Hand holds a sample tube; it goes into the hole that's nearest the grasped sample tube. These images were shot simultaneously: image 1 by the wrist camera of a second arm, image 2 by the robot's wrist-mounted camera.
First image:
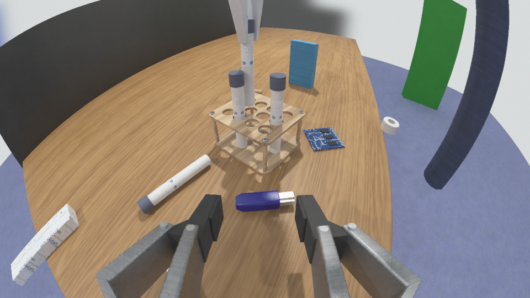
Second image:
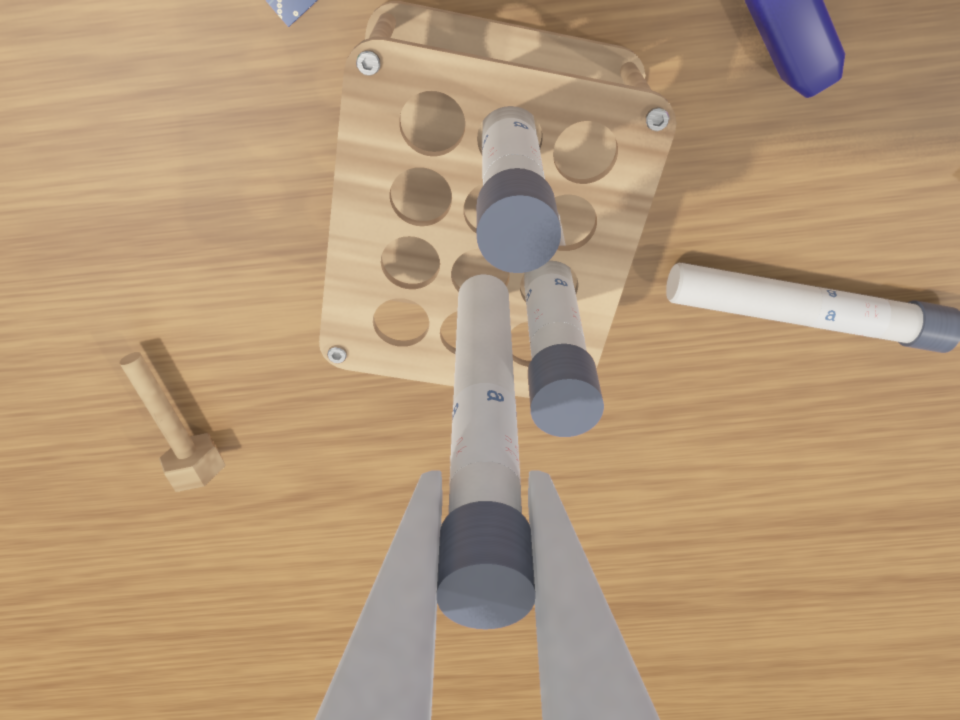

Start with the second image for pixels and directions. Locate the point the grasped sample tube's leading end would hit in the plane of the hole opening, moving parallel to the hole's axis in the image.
(483, 278)

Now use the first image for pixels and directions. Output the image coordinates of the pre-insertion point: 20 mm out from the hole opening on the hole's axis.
(250, 95)

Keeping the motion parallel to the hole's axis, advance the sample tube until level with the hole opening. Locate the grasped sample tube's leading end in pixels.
(249, 110)

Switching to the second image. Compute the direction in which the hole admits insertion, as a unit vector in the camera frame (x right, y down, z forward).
[0.00, -0.56, 0.83]

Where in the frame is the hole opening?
(480, 275)

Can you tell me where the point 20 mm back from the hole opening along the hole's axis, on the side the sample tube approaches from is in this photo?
(480, 313)

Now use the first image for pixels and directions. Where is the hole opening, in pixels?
(250, 110)

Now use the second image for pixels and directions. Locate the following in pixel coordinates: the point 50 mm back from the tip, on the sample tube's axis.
(484, 412)

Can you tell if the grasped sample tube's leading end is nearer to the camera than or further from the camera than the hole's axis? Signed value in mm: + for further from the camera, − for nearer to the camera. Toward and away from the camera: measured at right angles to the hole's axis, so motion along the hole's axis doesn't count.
1.0

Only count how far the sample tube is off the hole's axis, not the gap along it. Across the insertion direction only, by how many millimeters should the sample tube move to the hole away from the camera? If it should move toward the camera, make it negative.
-1.0 mm

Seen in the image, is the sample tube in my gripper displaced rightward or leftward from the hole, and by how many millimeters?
Rightward, 0.8 mm

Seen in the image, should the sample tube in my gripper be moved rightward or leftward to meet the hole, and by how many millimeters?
Leftward, 0.8 mm

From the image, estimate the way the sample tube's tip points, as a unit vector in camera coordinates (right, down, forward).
[0.00, -0.56, 0.83]

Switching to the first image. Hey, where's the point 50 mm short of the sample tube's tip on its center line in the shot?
(247, 63)

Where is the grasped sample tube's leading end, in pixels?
(249, 103)

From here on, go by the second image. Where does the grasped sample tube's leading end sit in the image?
(483, 295)
